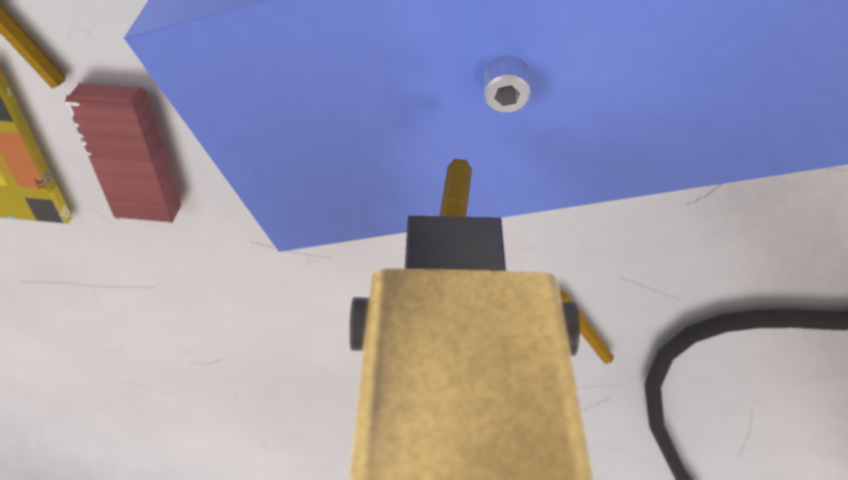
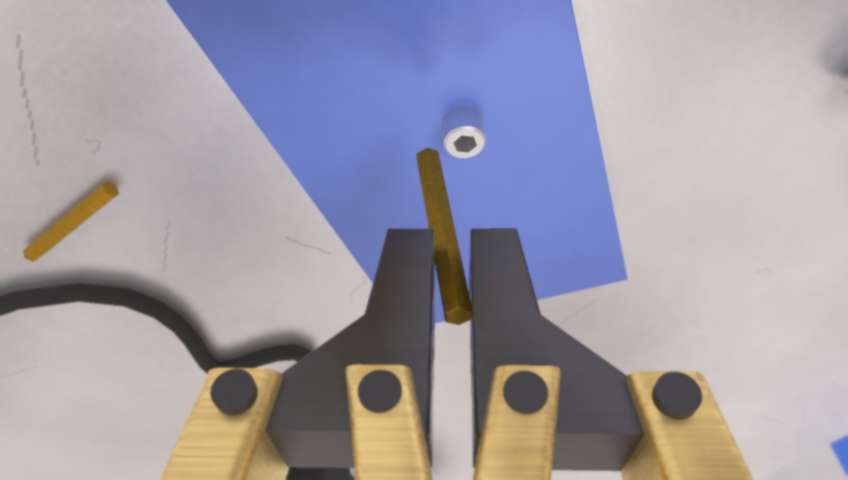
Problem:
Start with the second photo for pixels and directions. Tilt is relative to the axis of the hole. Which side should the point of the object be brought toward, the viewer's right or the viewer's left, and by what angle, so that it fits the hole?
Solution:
The viewer's right, 5°
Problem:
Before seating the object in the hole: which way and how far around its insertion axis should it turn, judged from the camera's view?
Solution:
counterclockwise 18°
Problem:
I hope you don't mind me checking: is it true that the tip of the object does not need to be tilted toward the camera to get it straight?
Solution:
No
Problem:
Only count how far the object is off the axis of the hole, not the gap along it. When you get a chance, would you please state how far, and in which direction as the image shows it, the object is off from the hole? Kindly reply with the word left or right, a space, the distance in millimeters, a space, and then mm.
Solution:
left 6.2 mm
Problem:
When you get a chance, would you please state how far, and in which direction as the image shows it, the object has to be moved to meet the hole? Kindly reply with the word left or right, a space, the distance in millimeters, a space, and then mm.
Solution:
right 6.2 mm
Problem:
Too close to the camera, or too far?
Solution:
Too close.
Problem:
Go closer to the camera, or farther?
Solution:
Farther.
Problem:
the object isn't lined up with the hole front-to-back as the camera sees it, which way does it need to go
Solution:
back, away from the camera
